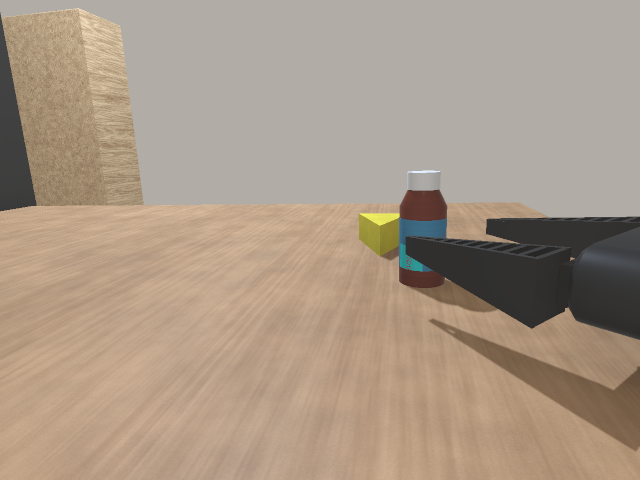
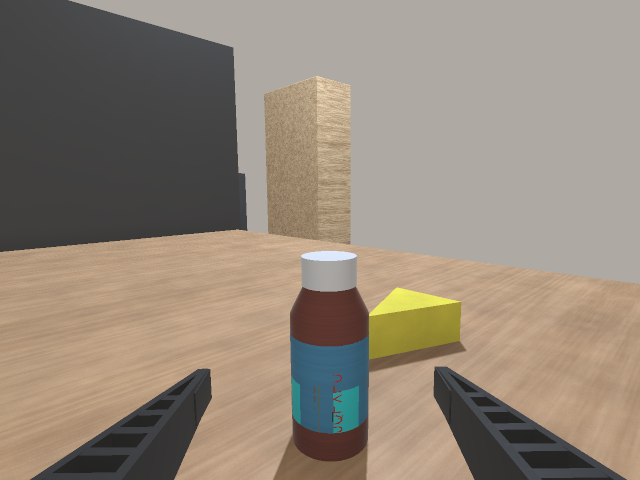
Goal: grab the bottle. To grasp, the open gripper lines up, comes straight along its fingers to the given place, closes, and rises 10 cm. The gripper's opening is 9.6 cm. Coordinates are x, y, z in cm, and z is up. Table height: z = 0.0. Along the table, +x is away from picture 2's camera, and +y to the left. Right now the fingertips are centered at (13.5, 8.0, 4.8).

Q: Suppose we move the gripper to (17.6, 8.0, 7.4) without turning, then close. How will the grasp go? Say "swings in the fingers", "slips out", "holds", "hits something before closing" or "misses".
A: holds

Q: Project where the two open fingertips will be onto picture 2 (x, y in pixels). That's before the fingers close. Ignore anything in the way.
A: (232, 297) and (412, 295)

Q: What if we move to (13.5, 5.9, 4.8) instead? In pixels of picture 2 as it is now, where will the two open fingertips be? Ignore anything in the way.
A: (260, 382) and (483, 380)

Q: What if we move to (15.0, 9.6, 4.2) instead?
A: (188, 378) and (390, 376)

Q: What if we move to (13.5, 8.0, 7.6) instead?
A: (207, 322) and (435, 320)
